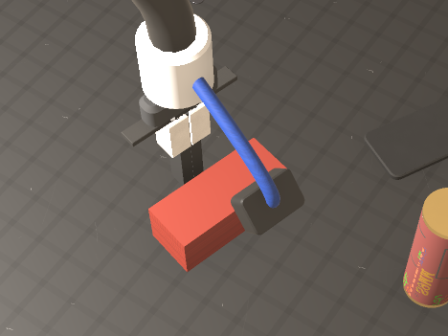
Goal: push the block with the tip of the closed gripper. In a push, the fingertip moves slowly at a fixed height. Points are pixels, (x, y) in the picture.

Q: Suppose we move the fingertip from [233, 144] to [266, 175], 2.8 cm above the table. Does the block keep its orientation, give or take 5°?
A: No
